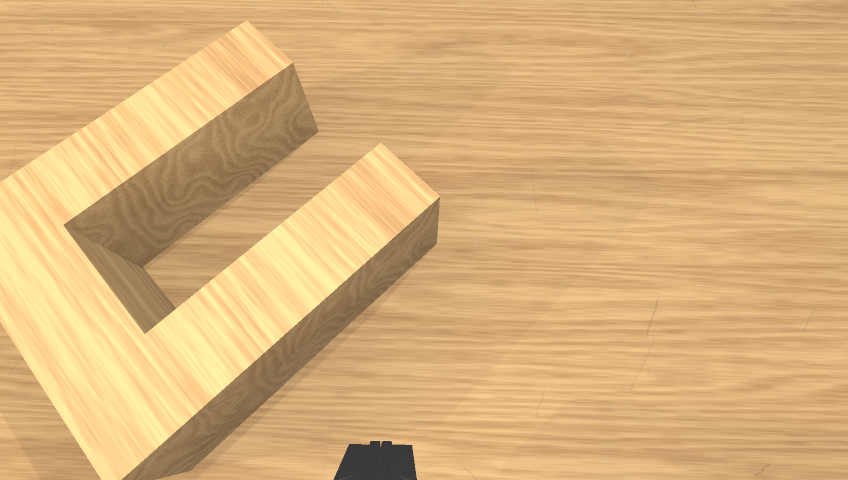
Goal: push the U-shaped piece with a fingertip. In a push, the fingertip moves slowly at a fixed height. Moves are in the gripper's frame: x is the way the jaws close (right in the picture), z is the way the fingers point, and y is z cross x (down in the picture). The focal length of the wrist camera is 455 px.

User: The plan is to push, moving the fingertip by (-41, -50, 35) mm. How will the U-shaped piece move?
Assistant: It slides, and turns counterclockwise by about 15° (seen from above).

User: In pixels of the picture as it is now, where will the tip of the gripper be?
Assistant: (246, 228)

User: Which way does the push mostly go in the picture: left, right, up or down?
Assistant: up
